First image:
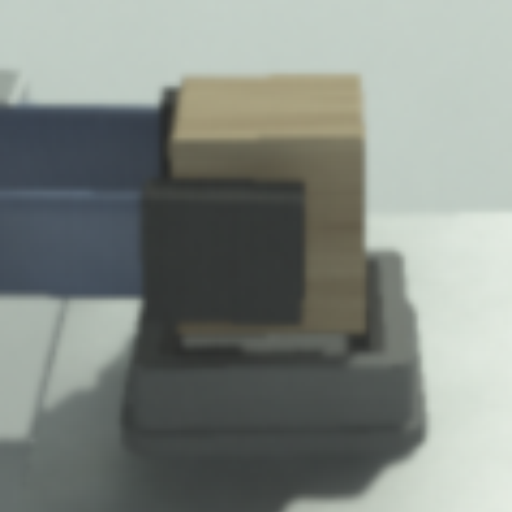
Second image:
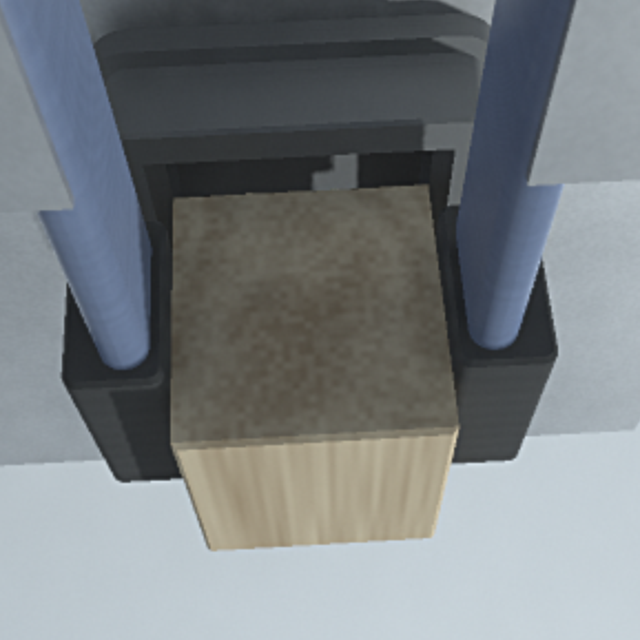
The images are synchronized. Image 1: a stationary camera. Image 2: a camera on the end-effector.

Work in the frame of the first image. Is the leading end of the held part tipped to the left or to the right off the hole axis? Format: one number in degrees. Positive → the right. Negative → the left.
0
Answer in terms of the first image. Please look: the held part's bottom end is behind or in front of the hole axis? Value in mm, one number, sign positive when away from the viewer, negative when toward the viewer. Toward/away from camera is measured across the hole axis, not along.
-0.1
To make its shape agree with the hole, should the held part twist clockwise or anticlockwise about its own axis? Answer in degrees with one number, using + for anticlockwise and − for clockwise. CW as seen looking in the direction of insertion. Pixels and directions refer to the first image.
0
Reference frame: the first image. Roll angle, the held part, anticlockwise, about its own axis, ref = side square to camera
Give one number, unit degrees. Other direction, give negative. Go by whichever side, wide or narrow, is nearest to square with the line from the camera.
-2
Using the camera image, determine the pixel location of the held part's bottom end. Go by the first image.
(274, 295)
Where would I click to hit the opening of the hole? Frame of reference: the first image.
(274, 304)
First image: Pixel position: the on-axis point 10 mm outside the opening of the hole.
(272, 244)
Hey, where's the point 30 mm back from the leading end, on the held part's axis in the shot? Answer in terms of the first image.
(270, 107)
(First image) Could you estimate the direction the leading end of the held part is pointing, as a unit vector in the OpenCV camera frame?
[0.00, 0.92, 0.40]
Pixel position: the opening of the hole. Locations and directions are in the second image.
(305, 257)
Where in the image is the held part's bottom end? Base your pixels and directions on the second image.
(305, 268)
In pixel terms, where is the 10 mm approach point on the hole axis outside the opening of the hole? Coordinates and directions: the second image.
(309, 327)
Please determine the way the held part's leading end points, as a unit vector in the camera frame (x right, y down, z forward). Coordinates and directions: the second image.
[-0.06, -0.91, 0.41]
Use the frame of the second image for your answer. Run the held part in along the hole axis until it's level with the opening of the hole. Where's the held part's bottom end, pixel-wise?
(304, 257)
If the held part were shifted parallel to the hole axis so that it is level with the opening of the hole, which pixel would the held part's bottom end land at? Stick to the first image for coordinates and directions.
(274, 305)
